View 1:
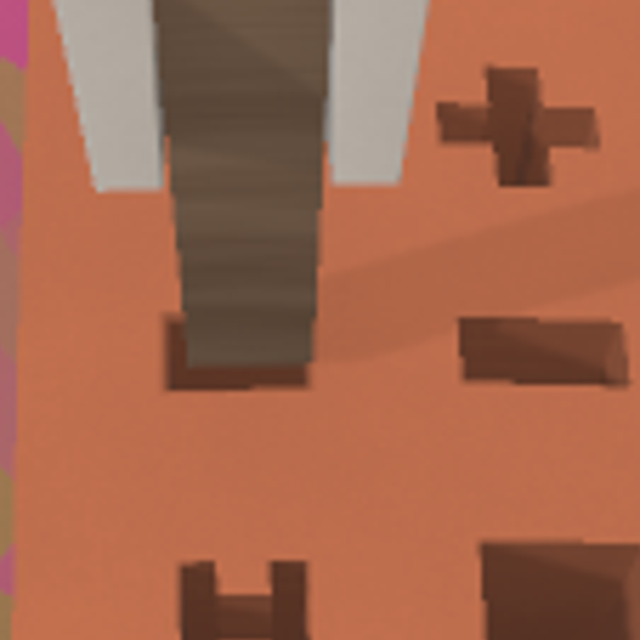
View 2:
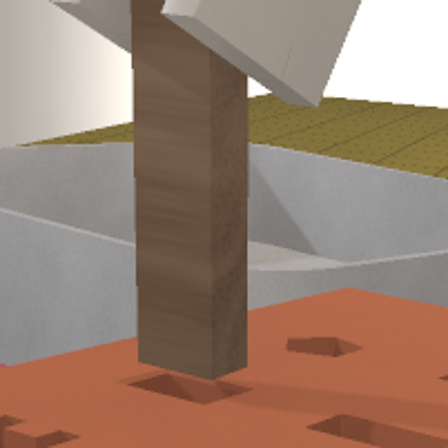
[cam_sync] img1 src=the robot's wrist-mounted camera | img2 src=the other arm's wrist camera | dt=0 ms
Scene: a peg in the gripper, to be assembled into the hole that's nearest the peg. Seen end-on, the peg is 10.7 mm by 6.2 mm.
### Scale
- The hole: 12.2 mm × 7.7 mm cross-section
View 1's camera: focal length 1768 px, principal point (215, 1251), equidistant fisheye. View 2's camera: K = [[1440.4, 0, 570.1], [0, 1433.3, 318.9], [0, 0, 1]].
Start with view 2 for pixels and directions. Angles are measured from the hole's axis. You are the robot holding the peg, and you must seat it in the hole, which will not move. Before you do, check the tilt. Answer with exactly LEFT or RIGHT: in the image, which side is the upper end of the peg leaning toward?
LEFT

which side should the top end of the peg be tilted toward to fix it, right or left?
right

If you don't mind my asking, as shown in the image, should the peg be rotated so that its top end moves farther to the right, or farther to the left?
Its top end should move 2.3° farther to the right.

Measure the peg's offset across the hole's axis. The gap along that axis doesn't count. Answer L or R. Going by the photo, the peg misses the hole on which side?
R

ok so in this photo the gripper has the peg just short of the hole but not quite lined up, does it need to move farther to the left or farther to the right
farther to the left

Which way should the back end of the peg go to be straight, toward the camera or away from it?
Away from the camera, by 2.6°.

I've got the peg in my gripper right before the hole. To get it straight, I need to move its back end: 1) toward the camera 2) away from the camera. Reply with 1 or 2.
2
